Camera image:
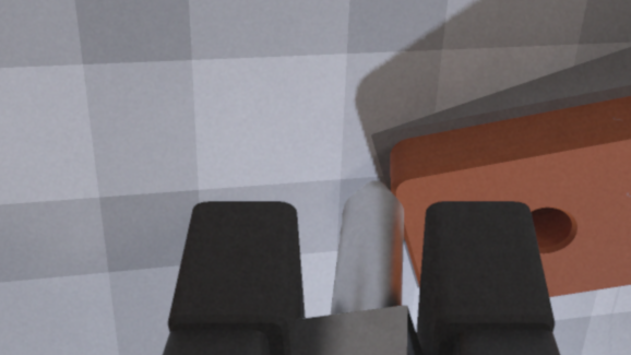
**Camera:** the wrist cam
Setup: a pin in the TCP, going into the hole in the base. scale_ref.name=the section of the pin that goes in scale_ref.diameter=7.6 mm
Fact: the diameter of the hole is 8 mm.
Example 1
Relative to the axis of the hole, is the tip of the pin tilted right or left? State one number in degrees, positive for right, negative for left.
2.2

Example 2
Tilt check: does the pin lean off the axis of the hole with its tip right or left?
Right

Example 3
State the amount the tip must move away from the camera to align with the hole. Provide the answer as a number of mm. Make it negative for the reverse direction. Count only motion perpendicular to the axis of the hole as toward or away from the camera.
19
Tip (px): (375, 189)
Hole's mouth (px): (545, 230)
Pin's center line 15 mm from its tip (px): (368, 275)
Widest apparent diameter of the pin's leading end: 22 px
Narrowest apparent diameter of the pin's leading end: 17 px
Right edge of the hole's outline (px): (572, 227)
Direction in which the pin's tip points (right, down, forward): [0.06, -0.54, 0.84]

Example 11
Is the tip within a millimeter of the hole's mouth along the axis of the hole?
No
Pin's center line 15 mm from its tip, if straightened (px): (373, 274)
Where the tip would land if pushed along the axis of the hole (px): (376, 145)
